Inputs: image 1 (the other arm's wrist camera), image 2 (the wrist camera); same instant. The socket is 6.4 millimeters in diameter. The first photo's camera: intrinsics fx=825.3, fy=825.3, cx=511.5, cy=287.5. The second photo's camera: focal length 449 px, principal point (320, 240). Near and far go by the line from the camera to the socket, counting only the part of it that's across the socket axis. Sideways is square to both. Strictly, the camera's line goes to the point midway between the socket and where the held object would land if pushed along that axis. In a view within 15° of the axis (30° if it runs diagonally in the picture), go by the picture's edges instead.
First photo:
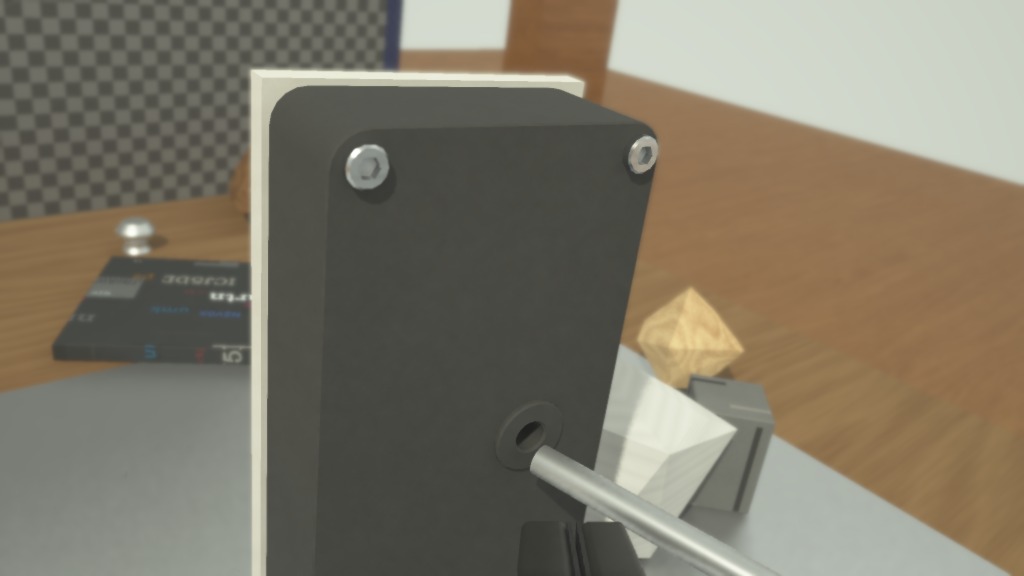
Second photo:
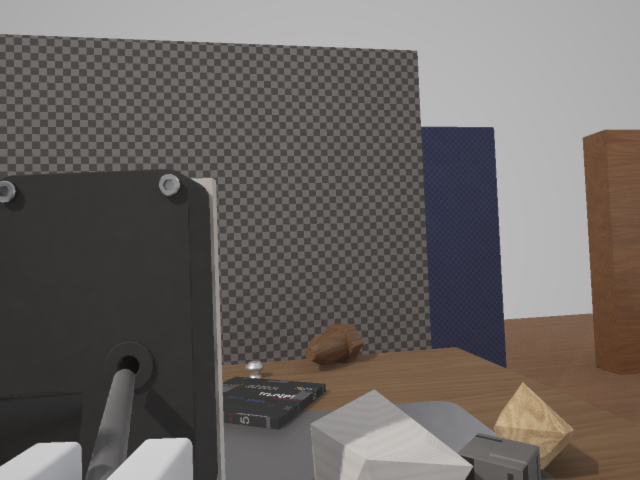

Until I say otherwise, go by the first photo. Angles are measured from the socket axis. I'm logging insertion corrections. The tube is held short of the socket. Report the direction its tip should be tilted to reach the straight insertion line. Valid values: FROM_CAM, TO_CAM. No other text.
FROM_CAM
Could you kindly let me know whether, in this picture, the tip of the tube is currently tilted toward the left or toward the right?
The tip is tilted toward the left.
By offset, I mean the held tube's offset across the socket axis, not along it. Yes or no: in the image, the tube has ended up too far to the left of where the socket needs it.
Yes
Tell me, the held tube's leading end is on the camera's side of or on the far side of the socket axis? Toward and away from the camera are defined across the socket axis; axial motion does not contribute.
far side
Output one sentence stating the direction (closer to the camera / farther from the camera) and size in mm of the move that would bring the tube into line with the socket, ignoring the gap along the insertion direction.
Move it 2.2 mm closer to the camera.
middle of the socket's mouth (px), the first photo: (531, 437)
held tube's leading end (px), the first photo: (539, 459)
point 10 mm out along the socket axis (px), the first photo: (560, 466)
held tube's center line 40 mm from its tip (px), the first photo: (731, 568)
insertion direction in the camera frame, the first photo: [-0.53, -0.41, 0.75]
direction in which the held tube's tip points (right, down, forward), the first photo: [-0.79, -0.36, 0.49]
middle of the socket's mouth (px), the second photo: (128, 366)
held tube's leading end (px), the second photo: (124, 379)
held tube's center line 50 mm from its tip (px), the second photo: (110, 447)
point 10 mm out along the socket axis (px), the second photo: (113, 375)
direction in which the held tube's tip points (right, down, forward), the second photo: [-0.35, 0.02, 0.93]
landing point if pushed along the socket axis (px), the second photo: (129, 376)
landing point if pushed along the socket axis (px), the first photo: (529, 449)
